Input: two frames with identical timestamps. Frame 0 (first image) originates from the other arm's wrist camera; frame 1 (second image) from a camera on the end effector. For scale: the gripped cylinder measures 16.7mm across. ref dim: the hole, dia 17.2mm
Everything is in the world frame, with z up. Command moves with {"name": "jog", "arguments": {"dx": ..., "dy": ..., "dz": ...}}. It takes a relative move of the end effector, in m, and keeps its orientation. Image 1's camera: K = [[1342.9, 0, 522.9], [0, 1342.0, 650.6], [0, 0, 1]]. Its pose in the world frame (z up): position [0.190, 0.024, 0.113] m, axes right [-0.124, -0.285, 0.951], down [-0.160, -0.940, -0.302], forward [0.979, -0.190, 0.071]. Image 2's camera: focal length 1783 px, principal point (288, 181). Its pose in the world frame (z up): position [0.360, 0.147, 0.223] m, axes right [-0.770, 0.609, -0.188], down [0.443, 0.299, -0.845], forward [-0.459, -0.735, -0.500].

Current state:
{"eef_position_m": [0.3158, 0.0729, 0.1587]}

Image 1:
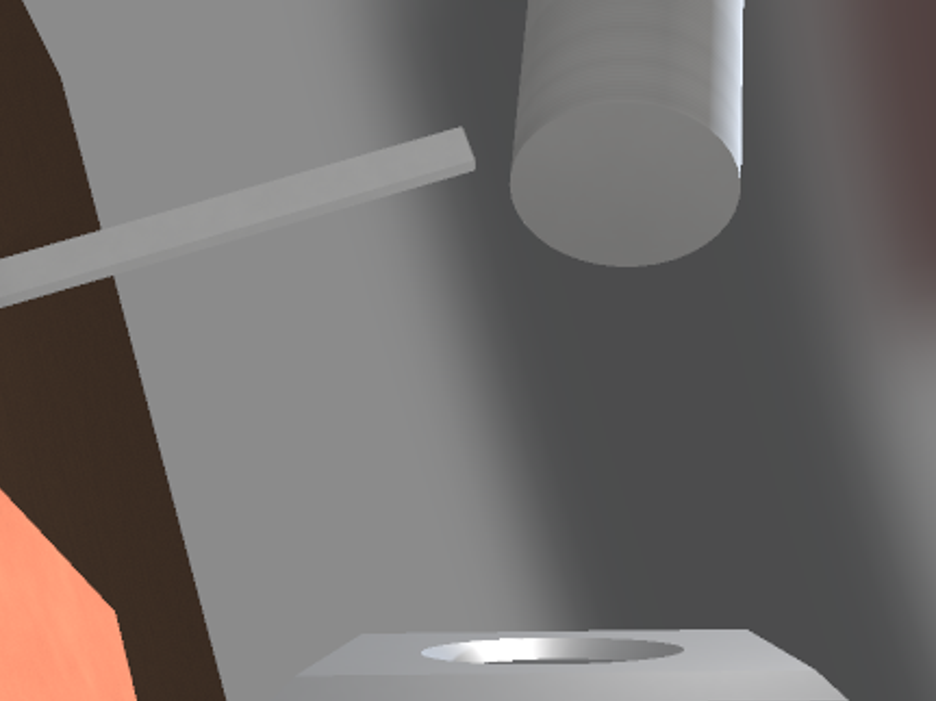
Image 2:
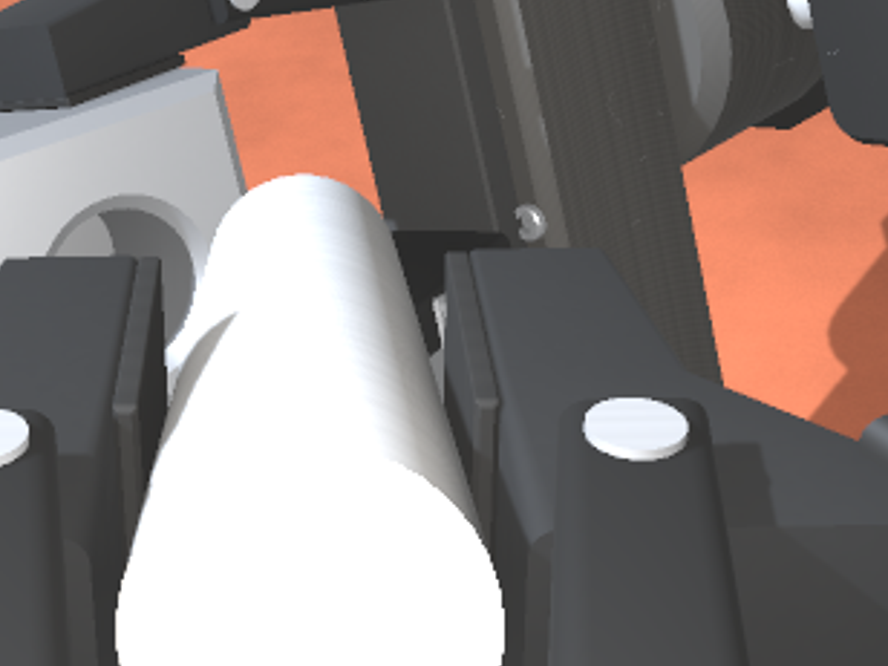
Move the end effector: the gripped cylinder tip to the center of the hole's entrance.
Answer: {"name": "jog", "arguments": {"dx": 0.0023, "dy": -0.0312, "dz": -0.0143}}
